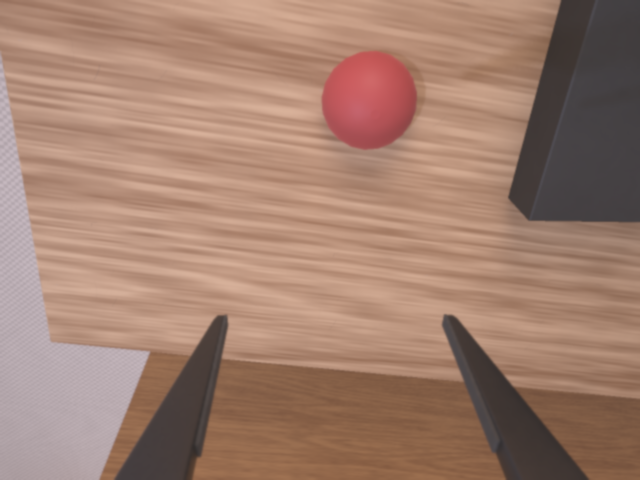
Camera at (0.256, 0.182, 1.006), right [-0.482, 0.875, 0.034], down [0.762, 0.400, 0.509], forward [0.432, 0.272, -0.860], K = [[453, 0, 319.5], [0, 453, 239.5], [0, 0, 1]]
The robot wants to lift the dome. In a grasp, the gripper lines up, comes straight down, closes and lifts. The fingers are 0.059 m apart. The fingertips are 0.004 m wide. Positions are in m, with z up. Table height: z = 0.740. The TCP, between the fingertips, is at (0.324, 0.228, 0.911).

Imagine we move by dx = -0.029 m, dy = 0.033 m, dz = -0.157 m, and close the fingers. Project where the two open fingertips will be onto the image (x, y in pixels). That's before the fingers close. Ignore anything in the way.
(342, 121) and (446, 123)

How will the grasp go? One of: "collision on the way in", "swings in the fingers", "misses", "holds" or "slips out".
collision on the way in
